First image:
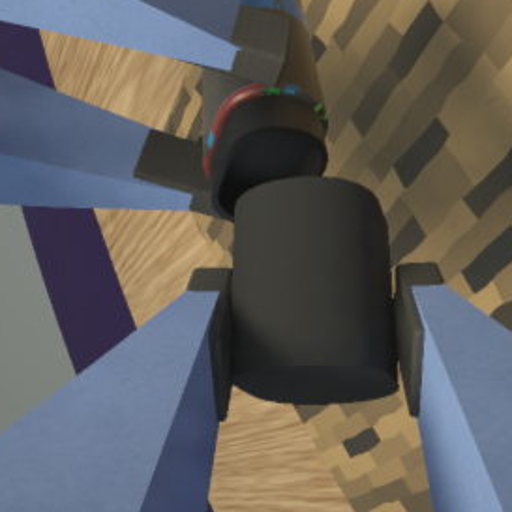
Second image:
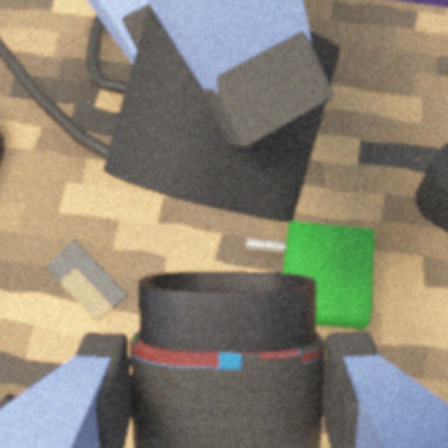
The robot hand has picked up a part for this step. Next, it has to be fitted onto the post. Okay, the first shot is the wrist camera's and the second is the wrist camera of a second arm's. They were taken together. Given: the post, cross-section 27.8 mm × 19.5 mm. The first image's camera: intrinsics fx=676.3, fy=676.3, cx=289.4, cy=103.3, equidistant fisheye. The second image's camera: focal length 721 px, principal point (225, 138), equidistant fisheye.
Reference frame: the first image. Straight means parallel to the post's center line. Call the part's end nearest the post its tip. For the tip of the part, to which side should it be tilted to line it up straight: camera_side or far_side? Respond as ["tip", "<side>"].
["tip", "far_side"]

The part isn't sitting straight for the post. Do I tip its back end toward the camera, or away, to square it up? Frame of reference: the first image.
Toward

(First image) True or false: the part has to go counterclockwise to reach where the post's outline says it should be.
False.

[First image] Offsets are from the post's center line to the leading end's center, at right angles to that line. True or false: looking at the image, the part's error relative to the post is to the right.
True

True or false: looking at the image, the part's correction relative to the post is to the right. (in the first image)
False

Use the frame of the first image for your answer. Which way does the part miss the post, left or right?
right

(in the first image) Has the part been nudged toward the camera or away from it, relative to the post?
Toward it

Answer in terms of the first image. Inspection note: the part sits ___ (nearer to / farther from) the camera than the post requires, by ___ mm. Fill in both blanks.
Nearer to, 2.0 mm

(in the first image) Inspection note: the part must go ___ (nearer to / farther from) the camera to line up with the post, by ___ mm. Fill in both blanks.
Farther from, 2.0 mm

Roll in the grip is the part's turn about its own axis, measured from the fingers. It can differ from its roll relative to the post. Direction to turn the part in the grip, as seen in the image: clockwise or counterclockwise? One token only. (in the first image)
clockwise

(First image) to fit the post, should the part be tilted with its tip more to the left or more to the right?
left

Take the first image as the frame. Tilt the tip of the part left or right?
Left

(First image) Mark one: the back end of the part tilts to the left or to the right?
left
